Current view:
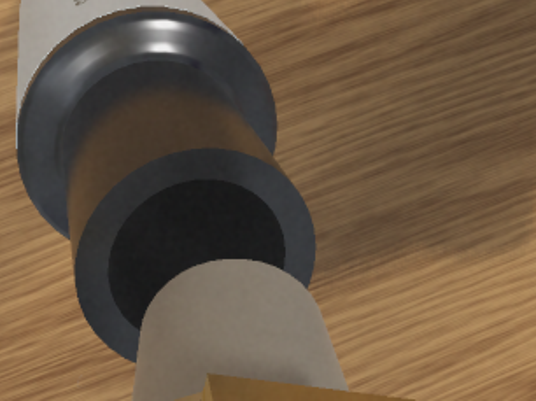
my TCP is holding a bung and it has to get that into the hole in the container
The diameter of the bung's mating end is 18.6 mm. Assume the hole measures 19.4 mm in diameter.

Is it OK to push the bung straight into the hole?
No. Tilt the bung's back end 10° right, pivoting on its tip. Shift the bung 0.07 cm towards the camera. Then push it straight in.
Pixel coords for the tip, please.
(232, 340)
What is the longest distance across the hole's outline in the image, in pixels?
182
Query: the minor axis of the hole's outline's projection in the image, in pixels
158
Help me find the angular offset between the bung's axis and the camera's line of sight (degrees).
39
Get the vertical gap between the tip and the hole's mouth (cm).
1.21
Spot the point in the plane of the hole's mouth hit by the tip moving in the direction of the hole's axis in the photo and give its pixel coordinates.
(204, 267)
